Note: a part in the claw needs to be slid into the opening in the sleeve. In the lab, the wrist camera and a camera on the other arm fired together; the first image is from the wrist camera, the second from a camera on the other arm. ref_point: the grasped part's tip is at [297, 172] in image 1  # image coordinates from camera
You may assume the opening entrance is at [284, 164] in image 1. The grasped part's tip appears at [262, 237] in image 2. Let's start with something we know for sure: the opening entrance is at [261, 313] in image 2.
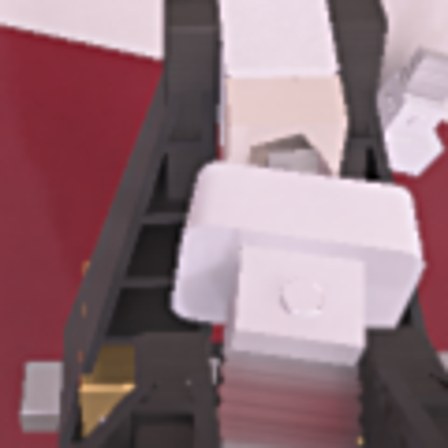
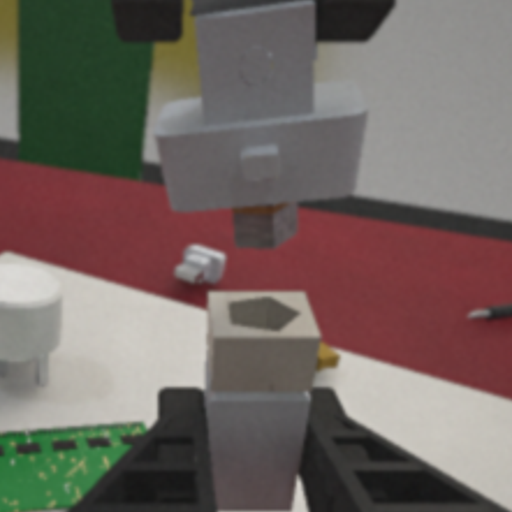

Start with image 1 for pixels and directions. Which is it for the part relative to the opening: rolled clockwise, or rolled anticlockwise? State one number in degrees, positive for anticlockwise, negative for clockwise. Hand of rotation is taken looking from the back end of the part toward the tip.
-6
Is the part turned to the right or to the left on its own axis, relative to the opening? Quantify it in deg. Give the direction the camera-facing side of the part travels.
Right, 6°
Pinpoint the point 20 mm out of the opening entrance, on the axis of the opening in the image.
[299, 286]
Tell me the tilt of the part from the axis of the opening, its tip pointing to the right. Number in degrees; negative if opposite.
8
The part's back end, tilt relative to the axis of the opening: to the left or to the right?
Left
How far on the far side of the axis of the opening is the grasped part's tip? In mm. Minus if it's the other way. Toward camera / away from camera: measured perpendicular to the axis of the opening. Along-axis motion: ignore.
-7
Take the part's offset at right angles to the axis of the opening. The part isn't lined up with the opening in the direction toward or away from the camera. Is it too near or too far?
Too near
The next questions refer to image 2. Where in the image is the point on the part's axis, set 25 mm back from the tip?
[254, 33]
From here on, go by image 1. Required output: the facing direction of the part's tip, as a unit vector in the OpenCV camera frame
[0.11, -0.84, 0.53]
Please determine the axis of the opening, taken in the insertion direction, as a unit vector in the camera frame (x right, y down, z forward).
[-0.02, -0.83, 0.56]
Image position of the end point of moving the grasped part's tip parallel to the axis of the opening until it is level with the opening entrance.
[290, 123]
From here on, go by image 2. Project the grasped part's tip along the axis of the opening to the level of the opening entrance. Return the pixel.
[257, 291]
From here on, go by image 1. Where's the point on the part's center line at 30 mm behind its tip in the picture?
[287, 387]
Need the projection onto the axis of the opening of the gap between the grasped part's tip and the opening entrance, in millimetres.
8 mm
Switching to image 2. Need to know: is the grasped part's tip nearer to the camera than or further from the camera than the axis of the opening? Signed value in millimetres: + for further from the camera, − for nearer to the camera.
7
